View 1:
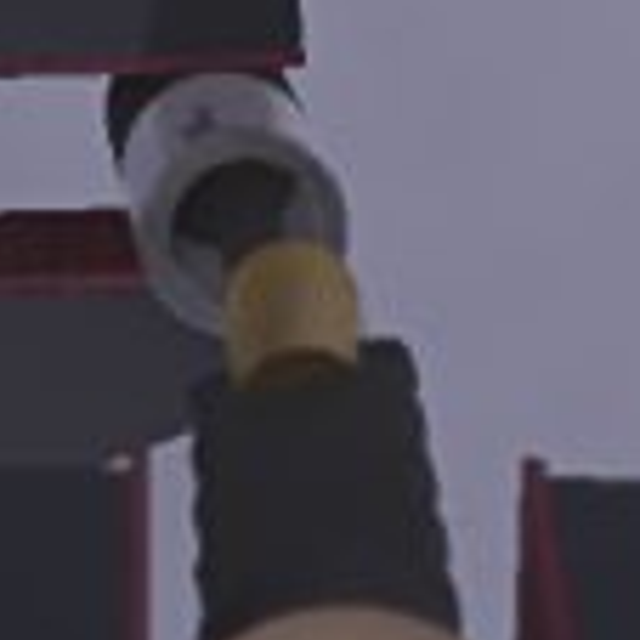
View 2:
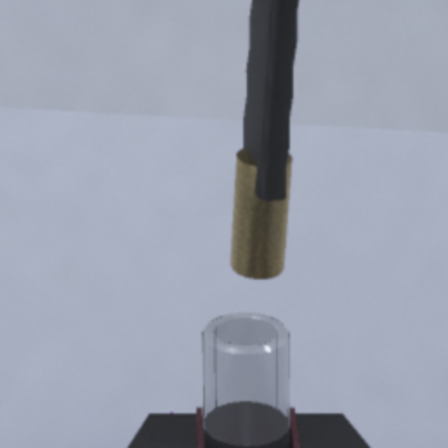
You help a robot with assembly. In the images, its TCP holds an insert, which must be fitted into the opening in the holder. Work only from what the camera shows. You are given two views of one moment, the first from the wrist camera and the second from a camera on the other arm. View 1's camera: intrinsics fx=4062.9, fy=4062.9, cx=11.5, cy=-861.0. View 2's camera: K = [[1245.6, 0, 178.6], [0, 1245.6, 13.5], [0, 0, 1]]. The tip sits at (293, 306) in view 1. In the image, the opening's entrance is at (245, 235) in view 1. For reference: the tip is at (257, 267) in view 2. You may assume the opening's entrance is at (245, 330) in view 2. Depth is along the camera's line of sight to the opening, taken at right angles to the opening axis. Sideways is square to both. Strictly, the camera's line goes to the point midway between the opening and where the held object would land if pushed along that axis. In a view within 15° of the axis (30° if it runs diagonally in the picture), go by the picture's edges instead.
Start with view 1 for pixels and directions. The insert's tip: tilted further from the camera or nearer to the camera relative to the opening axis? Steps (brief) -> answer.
If it were straight, the insert would be seen about 17° from end-on
It's seen about 20° from end-on
Its rear end leans 20 - 17 = 3° further from the camera, so its tip points nearer to the camera
Answer: Nearer
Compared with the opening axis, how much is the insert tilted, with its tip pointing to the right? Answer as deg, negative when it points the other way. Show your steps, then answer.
Tip at (293, 306)
30 mm back along its center line: (324, 591)
If it were straight, that would be at (385, 541)
The difference has a component of 74.8 px to the left
At about 27.07 px/mm, that's 74.8 / 27.07 = 2.8 mm
Its rear end leans asin(2.8 / 30) = 5° that way, so its tip points to the right
Answer: +5
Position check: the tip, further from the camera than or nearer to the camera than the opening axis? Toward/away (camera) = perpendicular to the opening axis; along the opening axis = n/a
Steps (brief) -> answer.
View 1: tip at (293, 306), opening at (245, 235)
View 2: tip at (257, 267), opening at (245, 330)
Let g be the gap along the axis, d the offset away from view 1's camera, and s the offset to the right in view 1
s ≈ 0.9 mm
In view 1 it looks 3.6 mm out along the axis: 0.28 g + 0.96 d - 0.01 s = 3.6
In view 2 it looks 6.8 mm out along the axis: 0.9 g + 0.16 d + 0.41 s = 6.8
Solving: g = 6.8 mm, d = 1.8 mm
Answer: Further
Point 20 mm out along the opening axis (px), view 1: (294, 367)
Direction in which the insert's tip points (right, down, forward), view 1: [0.03, -0.07, 1.00]
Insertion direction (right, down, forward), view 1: [-0.04, 0.00, 1.00]
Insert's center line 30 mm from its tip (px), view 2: (274, 6)
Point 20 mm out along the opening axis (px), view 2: (244, 157)
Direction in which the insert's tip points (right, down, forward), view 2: [-0.04, 0.96, 0.28]
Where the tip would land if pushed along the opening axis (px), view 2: (257, 324)
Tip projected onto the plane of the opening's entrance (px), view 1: (276, 263)
